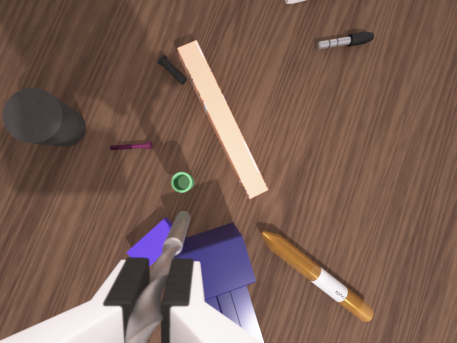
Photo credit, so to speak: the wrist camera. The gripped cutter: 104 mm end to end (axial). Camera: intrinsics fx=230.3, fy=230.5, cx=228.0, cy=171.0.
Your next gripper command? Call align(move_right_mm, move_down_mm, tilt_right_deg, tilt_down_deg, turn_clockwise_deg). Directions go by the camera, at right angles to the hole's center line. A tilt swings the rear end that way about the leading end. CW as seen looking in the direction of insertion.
align(-2.3, -22.5, 1, -8, 0)
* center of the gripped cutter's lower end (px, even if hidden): (183, 216)
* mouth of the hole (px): (181, 182)
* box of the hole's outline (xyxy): [173, 174, 189, 190]
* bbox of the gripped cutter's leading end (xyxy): [178, 211, 189, 222]
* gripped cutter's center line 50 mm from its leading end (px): (171, 250)
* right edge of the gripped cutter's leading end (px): (189, 216)
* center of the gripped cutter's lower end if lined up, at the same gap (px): (180, 182)
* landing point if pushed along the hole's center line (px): (184, 215)
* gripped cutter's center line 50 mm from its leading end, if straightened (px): (172, 234)
